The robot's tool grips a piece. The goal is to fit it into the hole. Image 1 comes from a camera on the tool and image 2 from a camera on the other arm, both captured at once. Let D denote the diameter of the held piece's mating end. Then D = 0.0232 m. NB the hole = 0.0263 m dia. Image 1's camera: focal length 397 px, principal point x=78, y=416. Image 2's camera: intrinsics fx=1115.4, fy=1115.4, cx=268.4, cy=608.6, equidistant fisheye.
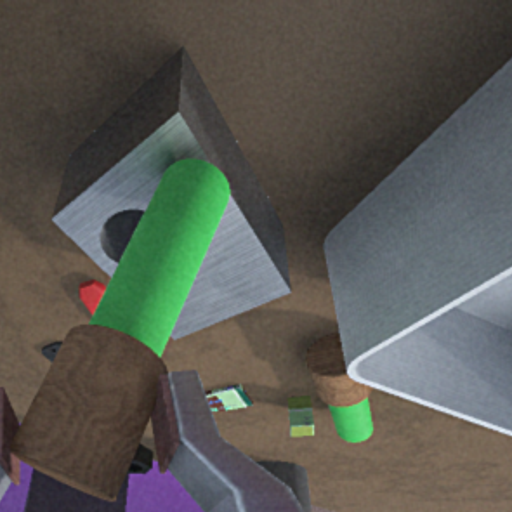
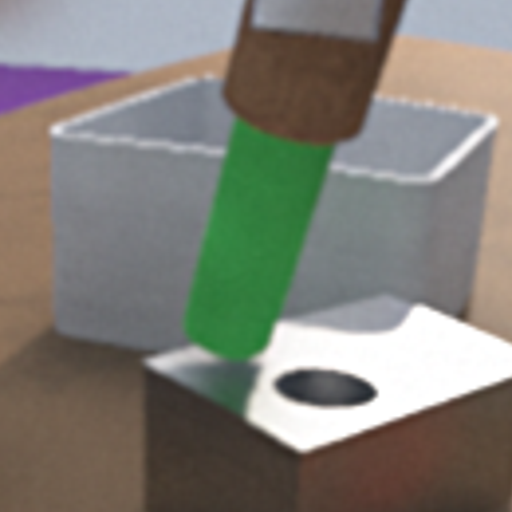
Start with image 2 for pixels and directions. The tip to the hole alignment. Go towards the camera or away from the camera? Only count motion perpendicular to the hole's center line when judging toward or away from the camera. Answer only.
Towards
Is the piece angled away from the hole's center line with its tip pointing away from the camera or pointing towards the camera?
Away
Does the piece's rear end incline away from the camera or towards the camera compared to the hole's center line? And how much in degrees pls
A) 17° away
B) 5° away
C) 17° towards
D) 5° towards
C
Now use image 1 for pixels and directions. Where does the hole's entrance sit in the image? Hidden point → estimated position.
x=132, y=239
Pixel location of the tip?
x=194, y=192
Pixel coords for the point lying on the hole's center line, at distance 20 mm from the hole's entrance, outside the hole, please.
x=127, y=275
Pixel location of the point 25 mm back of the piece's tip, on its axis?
x=166, y=250
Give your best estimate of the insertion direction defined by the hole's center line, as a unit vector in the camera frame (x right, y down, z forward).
[0.15, -0.88, 0.45]
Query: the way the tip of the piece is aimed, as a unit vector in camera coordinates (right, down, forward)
[0.42, -0.88, 0.24]
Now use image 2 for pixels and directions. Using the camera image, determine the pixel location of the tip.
x=228, y=329
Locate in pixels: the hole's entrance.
x=327, y=387
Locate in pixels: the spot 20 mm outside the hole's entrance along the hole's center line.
x=334, y=309
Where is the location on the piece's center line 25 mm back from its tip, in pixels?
x=250, y=250
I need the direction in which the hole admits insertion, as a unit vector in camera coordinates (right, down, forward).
[-0.06, 0.80, 0.59]
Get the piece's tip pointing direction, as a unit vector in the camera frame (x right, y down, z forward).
[-0.24, 0.58, 0.78]
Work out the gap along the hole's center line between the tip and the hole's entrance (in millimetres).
5.9
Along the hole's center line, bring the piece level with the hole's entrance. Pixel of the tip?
x=226, y=350
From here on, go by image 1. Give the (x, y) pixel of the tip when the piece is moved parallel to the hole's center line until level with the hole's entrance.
x=194, y=181
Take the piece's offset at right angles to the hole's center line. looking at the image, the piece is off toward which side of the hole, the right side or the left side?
the right side
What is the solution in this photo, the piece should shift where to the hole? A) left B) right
A
